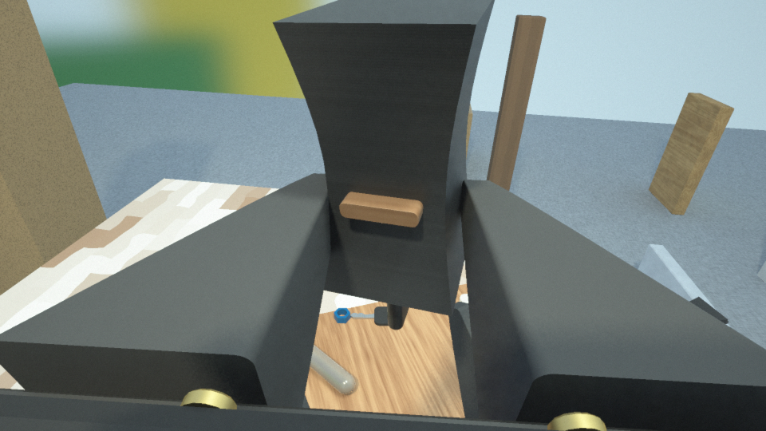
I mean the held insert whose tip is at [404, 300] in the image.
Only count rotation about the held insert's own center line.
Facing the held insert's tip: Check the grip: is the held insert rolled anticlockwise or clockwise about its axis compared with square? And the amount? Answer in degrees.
14° anticlockwise
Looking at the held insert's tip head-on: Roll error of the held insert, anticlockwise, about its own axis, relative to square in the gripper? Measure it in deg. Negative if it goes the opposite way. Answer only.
14
